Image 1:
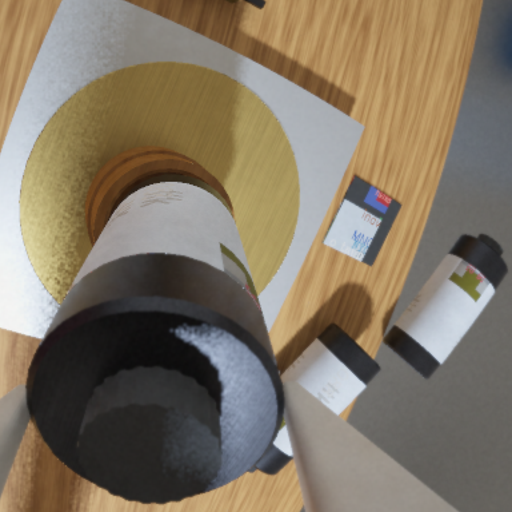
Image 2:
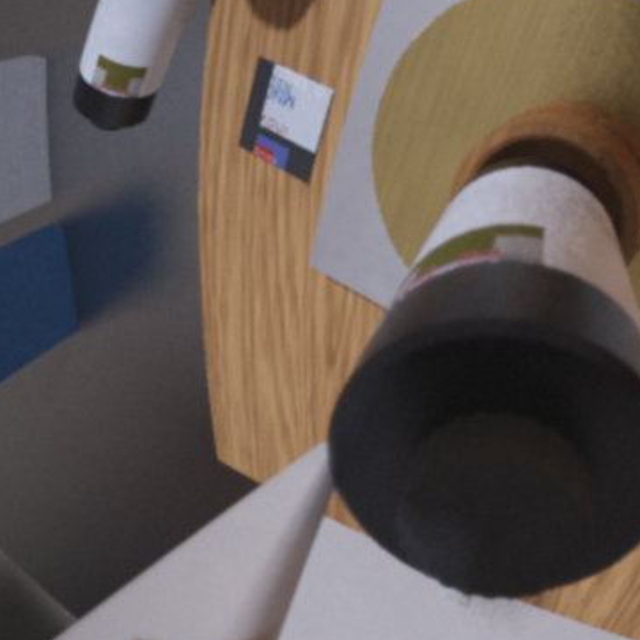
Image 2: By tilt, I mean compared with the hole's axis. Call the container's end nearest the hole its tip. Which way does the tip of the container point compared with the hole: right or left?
Left
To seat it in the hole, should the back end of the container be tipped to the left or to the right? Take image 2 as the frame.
left
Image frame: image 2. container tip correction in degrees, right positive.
15
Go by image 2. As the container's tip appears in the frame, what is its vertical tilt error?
Tip tilted down
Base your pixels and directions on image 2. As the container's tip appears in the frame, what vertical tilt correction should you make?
Tip tilted up
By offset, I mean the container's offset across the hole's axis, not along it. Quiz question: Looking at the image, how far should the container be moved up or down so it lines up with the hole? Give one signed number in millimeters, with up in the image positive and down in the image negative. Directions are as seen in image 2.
+2.7 mm
